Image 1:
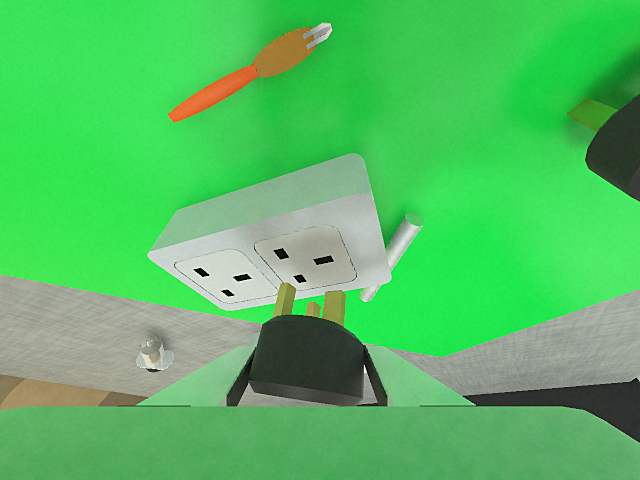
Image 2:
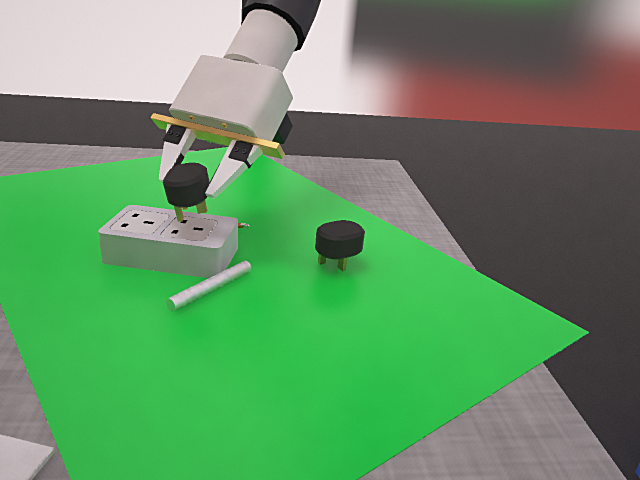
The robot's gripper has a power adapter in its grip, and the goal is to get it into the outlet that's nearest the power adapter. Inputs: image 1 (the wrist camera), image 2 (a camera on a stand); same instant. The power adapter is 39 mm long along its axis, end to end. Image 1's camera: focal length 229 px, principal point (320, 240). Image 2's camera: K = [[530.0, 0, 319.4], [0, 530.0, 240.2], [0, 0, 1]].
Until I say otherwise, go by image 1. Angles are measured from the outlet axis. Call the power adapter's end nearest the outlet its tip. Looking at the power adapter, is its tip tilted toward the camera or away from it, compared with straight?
toward
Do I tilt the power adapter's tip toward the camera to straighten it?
No.
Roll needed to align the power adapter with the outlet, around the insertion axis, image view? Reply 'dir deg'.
cw 9
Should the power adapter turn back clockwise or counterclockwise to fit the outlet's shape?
clockwise
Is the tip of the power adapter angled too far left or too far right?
Too far right
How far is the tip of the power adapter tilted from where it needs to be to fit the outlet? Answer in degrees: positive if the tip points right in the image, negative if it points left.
+7°
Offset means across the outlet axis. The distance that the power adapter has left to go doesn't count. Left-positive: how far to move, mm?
5.6 mm
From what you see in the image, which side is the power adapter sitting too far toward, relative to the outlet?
The right
